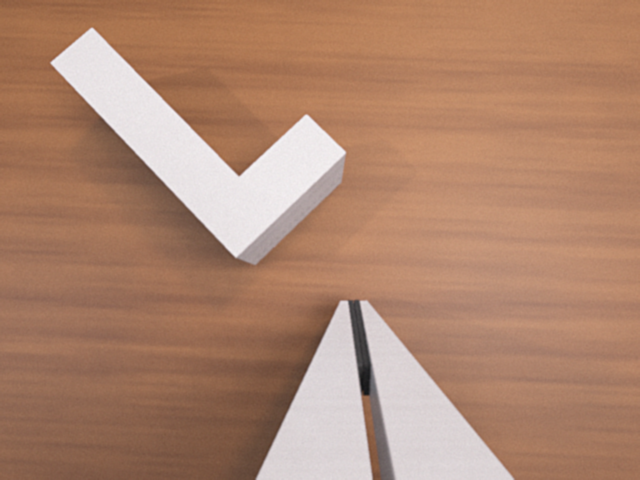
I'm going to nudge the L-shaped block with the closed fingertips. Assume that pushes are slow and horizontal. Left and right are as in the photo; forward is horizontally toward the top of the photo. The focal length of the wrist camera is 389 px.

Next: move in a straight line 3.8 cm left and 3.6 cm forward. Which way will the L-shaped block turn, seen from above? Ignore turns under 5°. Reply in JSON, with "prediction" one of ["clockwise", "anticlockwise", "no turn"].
{"prediction": "no turn"}
